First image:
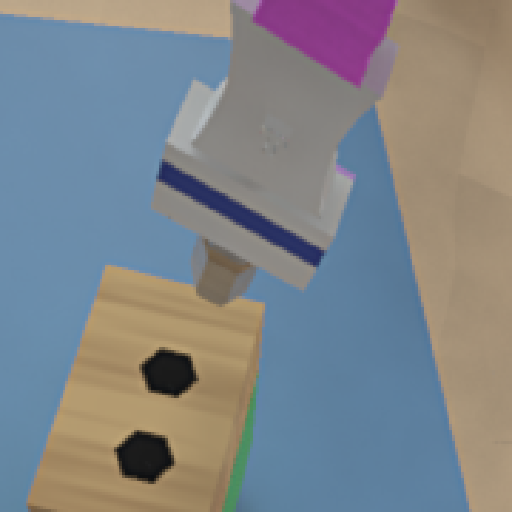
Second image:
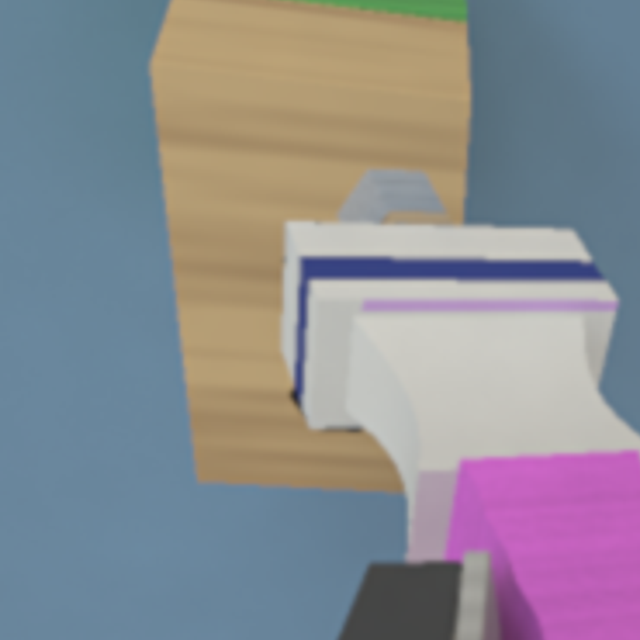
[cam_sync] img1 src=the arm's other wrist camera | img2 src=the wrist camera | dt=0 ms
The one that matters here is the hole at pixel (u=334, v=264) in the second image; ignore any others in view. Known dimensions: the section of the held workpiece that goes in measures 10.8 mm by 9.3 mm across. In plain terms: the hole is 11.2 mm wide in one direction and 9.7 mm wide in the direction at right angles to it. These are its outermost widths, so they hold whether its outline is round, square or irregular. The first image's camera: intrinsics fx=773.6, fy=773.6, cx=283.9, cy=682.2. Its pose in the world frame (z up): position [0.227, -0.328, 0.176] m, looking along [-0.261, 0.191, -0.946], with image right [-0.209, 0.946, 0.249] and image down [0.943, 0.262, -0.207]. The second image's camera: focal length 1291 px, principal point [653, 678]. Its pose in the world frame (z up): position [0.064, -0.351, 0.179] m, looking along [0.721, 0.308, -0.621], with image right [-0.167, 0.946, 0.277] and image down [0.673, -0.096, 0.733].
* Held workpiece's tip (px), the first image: [215, 284]
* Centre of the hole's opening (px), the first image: [169, 372]
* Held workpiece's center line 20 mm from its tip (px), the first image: [249, 197]
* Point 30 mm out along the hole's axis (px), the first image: [158, 241]
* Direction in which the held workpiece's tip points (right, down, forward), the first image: [-0.34, 0.19, 0.92]
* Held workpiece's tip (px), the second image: [387, 206]
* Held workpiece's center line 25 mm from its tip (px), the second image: [458, 349]
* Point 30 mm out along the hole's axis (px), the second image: [319, 432]
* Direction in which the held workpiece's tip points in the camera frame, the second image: [-0.37, -0.72, 0.59]
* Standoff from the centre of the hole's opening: 10 mm
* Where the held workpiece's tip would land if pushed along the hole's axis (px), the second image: [389, 159]
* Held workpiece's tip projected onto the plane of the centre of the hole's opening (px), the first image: [215, 323]
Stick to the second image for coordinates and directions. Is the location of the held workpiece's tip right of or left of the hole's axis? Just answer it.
Right
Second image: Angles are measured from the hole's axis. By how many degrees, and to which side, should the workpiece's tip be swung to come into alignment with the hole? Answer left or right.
15 degrees, right
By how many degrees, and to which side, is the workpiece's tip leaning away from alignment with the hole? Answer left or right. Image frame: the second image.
15 degrees, left
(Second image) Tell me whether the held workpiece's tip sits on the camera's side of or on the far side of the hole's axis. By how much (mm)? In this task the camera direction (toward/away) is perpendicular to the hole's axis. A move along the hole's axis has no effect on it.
13 mm to the camera's side
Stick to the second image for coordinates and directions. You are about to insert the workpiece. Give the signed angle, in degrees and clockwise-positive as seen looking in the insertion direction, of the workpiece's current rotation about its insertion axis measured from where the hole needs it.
+4°
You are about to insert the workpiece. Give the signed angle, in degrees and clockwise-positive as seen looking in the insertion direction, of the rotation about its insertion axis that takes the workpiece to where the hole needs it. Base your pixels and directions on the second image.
-4°
